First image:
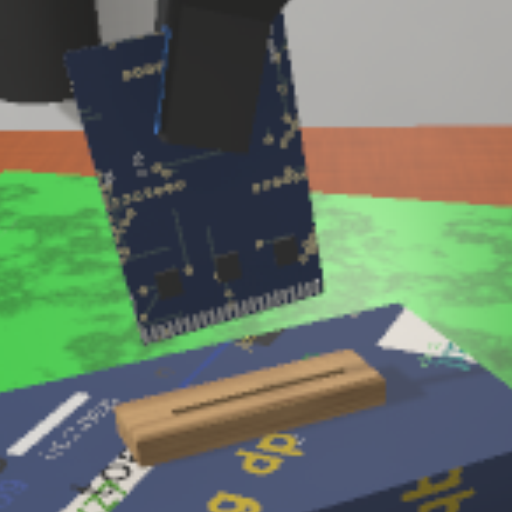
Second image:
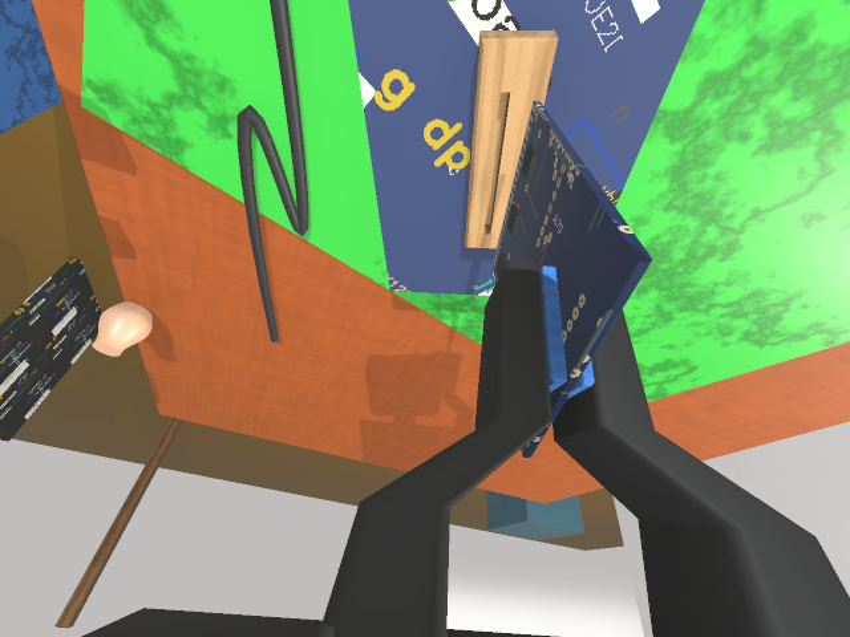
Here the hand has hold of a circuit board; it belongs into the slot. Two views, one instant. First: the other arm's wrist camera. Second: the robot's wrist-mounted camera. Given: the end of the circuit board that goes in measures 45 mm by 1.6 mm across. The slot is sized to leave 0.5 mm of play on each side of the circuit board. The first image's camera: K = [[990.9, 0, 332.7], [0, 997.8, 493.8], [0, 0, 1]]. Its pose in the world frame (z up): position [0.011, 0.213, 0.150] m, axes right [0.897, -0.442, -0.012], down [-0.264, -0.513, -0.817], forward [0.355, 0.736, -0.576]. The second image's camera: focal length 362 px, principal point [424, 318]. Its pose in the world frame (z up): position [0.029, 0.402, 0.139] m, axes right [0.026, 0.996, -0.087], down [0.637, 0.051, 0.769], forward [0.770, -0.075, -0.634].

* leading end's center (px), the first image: [235, 318]
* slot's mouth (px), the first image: [262, 390]
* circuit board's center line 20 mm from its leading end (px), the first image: [218, 236]
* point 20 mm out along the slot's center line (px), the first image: [257, 315]
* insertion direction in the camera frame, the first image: [0.01, 0.82, 0.58]
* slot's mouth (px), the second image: [494, 174]
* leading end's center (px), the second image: [512, 195]
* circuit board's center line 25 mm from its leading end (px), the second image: [527, 245]
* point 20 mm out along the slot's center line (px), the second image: [497, 211]
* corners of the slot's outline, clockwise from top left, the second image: [500, 92], [510, 92], [490, 234], [483, 234]
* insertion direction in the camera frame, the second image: [0.09, -0.77, 0.63]
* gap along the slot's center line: 18.6 mm
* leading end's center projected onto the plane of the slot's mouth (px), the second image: [508, 161]
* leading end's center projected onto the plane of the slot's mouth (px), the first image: [240, 388]

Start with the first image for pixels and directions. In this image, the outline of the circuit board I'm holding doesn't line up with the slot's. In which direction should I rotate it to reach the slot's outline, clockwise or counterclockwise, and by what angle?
Counterclockwise, 5.4°.

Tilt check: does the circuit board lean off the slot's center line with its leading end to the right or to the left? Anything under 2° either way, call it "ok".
right

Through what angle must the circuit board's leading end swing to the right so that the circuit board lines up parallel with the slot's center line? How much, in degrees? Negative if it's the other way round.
-7.1

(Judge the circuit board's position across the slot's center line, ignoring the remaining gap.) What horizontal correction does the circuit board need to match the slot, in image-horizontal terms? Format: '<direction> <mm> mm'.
right 5.2 mm

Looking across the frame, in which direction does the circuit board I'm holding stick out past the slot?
To the left.

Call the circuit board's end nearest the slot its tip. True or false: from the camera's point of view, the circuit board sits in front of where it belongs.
False

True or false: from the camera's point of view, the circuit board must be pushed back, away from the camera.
False

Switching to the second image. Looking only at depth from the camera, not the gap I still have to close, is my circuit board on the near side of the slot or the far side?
It's on the near side.

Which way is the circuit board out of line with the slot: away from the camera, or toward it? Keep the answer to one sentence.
It is out of line toward the camera.

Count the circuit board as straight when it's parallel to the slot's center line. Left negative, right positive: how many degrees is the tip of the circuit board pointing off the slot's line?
-3.9°

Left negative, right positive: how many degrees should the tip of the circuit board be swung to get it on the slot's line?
3.9°
